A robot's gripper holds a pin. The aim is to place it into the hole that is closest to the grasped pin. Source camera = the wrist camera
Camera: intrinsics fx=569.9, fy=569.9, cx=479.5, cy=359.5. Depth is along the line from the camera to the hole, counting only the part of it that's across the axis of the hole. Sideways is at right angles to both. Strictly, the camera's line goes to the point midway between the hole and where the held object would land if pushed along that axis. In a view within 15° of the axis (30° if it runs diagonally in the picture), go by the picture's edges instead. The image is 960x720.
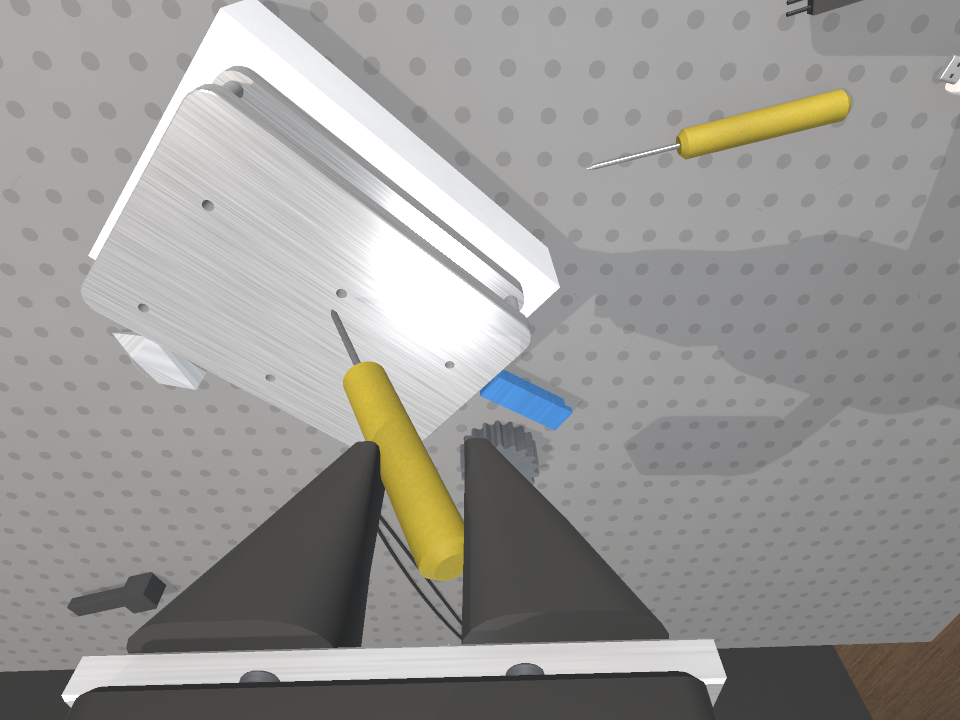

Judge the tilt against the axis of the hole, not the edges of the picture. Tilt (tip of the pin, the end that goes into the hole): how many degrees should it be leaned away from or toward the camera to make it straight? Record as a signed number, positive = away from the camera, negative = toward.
-9°
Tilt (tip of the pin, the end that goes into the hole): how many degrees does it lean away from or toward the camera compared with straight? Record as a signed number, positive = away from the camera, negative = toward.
9°
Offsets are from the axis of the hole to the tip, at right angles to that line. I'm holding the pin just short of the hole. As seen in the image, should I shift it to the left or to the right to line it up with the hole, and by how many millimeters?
To the right, 1.3 mm
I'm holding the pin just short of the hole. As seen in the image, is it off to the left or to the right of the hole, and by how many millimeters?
To the left, 1.3 mm
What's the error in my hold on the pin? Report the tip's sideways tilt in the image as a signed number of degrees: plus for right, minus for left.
-20°
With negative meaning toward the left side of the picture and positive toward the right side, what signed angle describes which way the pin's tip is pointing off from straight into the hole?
-20°
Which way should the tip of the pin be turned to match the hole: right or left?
Right
